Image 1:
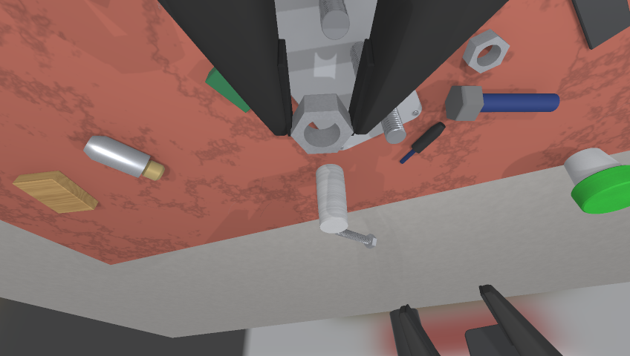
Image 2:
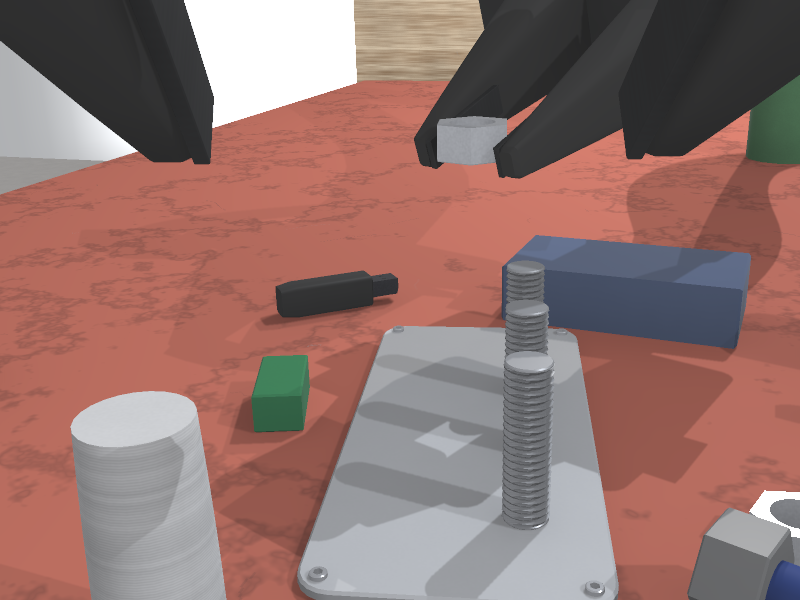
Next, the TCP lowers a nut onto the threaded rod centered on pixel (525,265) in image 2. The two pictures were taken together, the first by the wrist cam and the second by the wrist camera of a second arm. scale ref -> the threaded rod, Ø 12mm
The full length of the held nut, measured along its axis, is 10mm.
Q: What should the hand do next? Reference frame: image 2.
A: Move the nut 15.9 mm right and 11.2 mm away from the camera. Then slide it straight on.

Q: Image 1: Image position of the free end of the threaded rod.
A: (335, 25)

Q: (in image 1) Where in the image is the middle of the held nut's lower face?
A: (320, 116)

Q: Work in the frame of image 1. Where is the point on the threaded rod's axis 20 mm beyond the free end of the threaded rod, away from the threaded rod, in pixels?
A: (339, 48)

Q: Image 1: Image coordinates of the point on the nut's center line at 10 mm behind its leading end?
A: (322, 133)

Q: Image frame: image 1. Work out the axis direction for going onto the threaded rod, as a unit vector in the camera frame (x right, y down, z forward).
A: [-0.03, -0.77, 0.64]

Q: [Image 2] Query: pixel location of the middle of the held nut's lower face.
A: (472, 158)

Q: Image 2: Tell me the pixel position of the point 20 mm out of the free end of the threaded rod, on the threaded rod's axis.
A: (527, 202)

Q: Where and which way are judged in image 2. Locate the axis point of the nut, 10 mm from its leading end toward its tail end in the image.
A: (472, 122)

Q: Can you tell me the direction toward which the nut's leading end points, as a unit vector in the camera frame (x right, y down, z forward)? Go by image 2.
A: [0.03, 0.94, 0.34]

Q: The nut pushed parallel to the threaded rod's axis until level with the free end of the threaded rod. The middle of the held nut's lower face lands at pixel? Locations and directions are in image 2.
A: (472, 276)

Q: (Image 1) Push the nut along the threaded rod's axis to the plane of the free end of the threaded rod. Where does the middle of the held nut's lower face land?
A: (317, 67)
